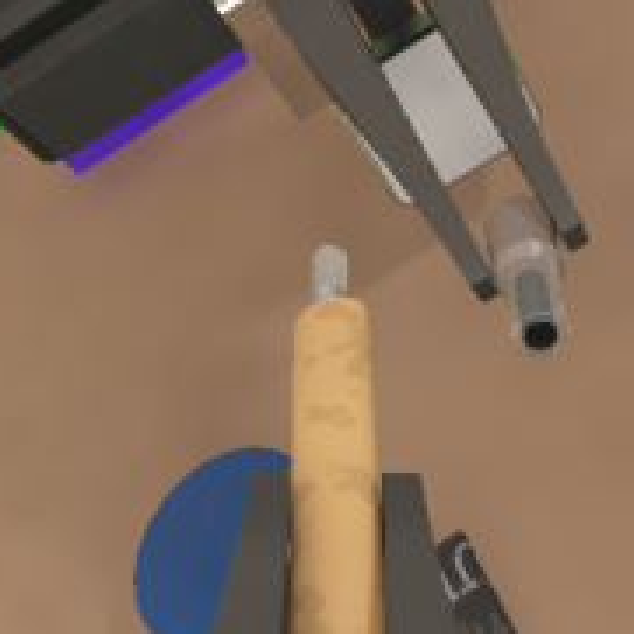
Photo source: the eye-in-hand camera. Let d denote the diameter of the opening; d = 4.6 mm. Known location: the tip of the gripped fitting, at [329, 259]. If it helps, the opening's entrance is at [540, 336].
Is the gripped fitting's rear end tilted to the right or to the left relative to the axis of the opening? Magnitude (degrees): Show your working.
Leading end at [329, 259]
50 mm back along its center line: [335, 533]
If it were straight, that would be at [322, 533]
The difference has a component of 12.5 px to the right
At about 10.54 px/mm, that's 12.5 / 10.54 = 1.2 mm
Its rear end leans asin(1.2 / 50) = 1° that way, so its leading end points to the left
So: 1 degree right

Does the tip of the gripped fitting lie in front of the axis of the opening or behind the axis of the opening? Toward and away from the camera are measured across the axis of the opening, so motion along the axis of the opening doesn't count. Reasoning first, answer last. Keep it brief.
Leading end at [329, 259], opening at [540, 336]
Gap along the axis ≈ 8.6 mm
Pushed straight in, it lands at [330, 224]
Its miss has a component of 133.3 px toward the viewer
Scale that way ≈ 6.43 px/mm
Offset = 133.3 / 6.43 = 20.7 mm
So: in front

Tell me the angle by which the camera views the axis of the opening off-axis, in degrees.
35

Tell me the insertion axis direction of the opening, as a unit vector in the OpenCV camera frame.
[-0.02, -0.64, 0.77]

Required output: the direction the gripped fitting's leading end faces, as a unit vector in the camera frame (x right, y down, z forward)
[-0.04, -0.64, 0.76]

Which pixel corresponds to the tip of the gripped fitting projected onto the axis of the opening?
[548, 372]
